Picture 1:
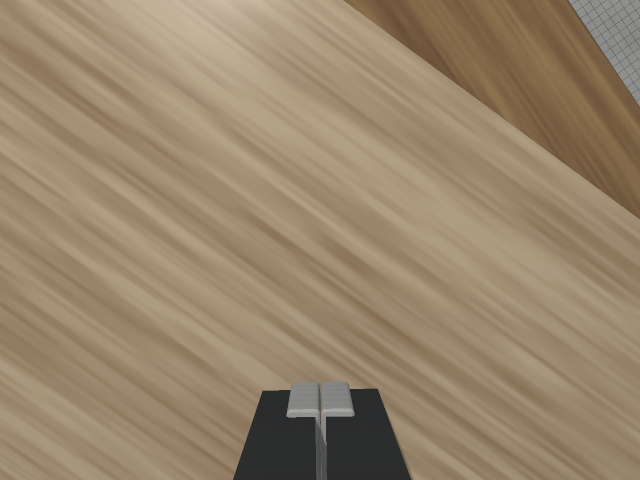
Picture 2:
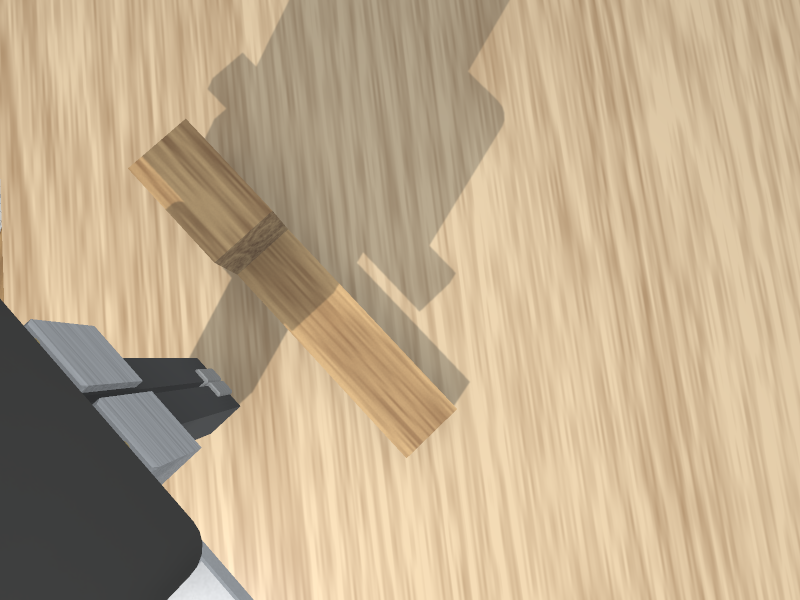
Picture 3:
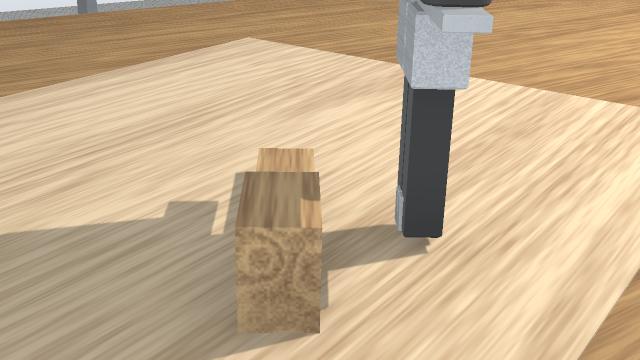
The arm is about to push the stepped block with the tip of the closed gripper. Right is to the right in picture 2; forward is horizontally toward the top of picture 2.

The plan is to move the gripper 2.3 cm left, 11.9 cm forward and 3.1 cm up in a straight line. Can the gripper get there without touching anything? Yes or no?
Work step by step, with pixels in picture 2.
Path of the gripper's tip: (205, 395) to (135, 106)
Height above the table: 0.6 cm to 3.6 cm
After 7.2 cm, a finger hits the stepped block at (174, 209).
Answer: No
